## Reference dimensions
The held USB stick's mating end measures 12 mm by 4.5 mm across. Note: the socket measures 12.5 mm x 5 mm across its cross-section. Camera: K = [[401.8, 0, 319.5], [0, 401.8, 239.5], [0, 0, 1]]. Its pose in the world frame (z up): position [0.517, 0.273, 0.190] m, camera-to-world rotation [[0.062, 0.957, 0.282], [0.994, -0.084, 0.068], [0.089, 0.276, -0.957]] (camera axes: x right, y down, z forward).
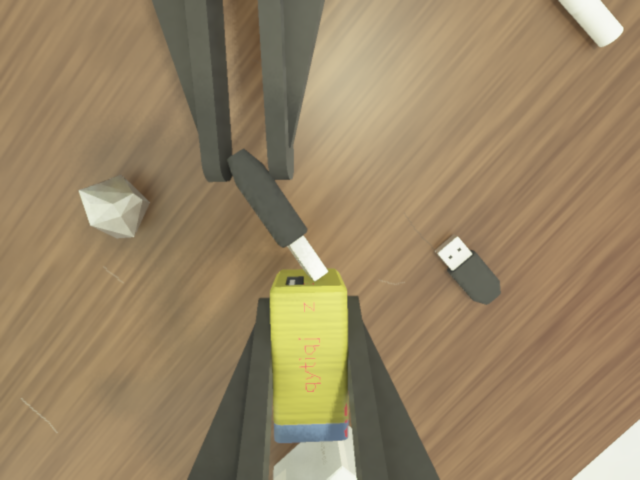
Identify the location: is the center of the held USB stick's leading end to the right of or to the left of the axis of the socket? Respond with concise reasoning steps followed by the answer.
Tip at (317, 273), socket at (295, 280)
Gap along the axis ≈ 2.2 mm
Pushed straight in, it lands at (317, 281)
Its miss has a component of 22.4 px to the right
Scale that way ≈ 3.56 px/mm
Offset = 22.4 / 3.56 = 6.3 mm
Answer: right

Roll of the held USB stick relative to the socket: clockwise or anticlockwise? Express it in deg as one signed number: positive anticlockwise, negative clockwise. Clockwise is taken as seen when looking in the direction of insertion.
10

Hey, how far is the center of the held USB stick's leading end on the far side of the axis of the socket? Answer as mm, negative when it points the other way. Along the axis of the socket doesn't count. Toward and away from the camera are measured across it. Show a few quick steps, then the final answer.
Tip at (317, 273), socket at (295, 280)
Gap along the axis ≈ 2.2 mm
Pushed straight in, it lands at (317, 281)
Its miss has a component of 1.4 px nearer to the camera
Scale that way ≈ 0.71 px/mm
Offset = 1.4 / 0.71 = 2.0 mm
Answer: -2.0

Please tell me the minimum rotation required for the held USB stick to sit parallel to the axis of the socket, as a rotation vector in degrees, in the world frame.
[6, -3, -32]

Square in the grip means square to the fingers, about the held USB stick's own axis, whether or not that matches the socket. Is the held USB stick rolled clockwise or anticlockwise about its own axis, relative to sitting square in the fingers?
anticlockwise

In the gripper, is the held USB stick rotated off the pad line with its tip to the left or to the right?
right

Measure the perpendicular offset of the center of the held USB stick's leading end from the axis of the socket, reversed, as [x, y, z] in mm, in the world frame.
[0.1, -6.2, -2.3]

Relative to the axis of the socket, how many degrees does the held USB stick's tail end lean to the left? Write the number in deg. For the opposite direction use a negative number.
33

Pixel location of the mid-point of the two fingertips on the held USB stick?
(250, 180)

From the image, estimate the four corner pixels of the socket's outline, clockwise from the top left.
(287, 276), (304, 276), (303, 284), (285, 285)

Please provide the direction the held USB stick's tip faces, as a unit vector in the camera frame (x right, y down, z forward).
[0.55, 0.82, 0.17]

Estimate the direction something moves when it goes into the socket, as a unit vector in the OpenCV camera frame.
[0.02, 0.99, 0.10]

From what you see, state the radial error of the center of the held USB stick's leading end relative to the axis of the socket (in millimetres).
6.6
